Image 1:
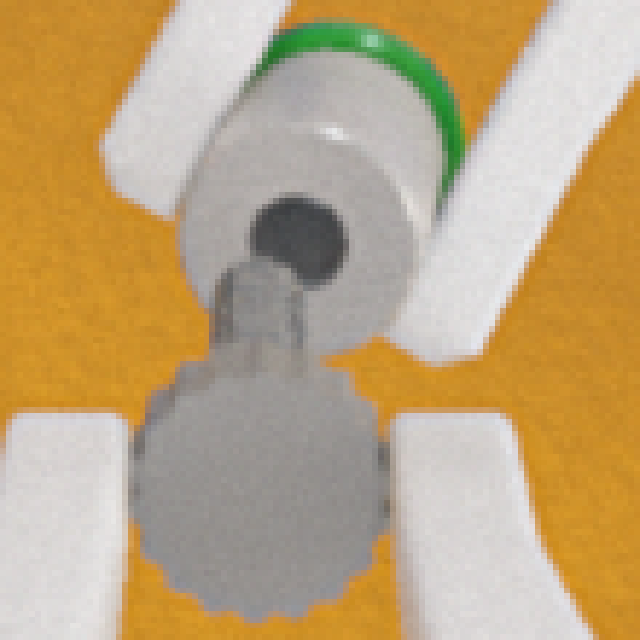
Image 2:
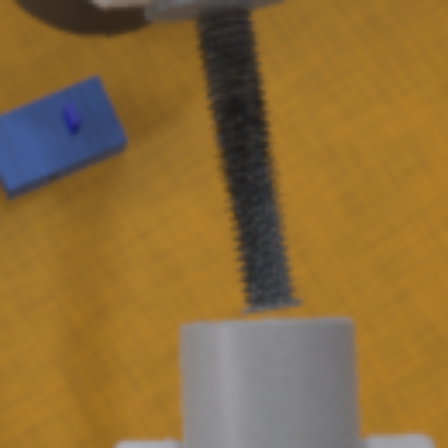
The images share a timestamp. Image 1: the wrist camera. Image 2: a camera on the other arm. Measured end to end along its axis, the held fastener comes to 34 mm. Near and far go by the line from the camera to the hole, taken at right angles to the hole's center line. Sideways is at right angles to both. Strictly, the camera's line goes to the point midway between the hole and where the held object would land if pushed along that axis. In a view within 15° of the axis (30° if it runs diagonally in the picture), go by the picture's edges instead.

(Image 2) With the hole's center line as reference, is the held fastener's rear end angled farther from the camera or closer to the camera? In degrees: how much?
3° closer
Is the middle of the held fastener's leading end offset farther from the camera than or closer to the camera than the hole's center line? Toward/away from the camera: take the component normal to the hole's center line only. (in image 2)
farther
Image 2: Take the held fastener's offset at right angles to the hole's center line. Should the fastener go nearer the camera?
Yes
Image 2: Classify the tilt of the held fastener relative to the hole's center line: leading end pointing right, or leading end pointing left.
right
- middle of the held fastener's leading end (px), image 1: x=257, y=299
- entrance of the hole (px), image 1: x=298, y=243
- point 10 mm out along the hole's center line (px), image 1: x=279, y=288
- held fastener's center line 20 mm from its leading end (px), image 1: x=258, y=407
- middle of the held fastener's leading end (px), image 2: x=272, y=309
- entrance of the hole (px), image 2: x=266, y=321
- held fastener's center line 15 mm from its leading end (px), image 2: x=245, y=149
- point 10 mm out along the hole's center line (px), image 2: x=261, y=210
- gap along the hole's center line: 1 mm
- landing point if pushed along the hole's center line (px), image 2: x=272, y=321
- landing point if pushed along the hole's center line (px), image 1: x=259, y=294
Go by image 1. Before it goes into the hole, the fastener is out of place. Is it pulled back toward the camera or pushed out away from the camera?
Pushed out
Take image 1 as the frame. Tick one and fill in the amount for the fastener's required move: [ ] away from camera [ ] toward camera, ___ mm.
Toward camera, 4 mm
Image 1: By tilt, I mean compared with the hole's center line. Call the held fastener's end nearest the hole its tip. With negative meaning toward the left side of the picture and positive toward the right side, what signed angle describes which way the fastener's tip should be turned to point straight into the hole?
+7°
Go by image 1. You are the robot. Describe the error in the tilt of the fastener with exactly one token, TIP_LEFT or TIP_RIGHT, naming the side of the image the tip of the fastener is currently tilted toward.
TIP_LEFT
